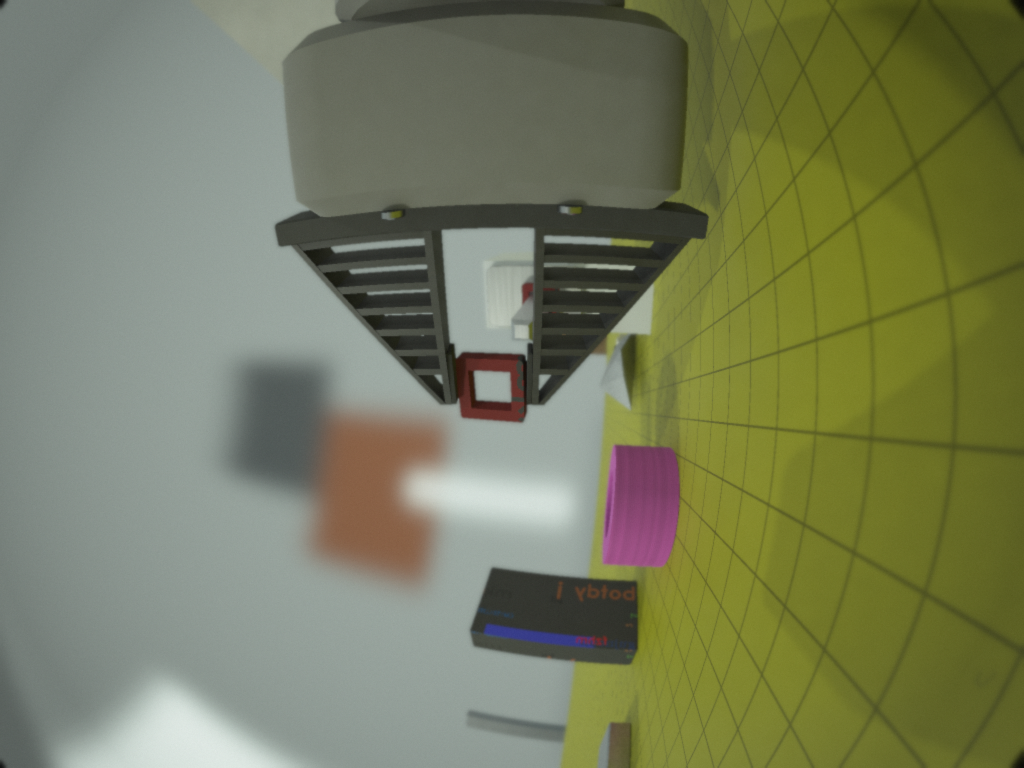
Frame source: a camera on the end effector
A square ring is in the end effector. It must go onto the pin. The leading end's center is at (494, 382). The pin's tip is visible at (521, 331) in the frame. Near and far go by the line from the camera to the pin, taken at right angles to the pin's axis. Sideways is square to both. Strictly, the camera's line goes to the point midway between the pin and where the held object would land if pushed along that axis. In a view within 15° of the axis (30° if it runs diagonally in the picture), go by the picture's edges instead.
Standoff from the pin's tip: 42.0 mm
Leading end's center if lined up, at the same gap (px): (494, 374)
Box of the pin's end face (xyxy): [514, 325, 528, 338]
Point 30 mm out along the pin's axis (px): (503, 359)
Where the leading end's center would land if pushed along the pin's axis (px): (521, 337)
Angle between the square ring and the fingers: 80°
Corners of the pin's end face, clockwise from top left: (514, 325), (528, 325), (528, 338), (515, 338)

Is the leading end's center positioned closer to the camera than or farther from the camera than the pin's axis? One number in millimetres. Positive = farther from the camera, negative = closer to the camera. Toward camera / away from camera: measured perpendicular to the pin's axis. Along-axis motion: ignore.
2.1

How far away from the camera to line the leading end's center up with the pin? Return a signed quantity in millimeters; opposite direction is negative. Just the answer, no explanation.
-2.1
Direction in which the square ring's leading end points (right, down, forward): [0.22, -0.42, 0.88]
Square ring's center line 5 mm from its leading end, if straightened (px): (490, 390)
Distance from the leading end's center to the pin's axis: 2.4 mm
